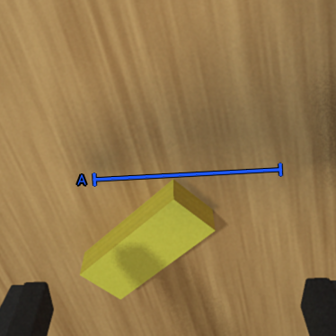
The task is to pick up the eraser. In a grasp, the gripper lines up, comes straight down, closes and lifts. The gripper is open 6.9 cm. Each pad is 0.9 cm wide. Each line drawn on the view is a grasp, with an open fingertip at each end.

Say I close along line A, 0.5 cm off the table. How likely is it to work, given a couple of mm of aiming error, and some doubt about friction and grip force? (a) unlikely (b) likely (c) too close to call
a
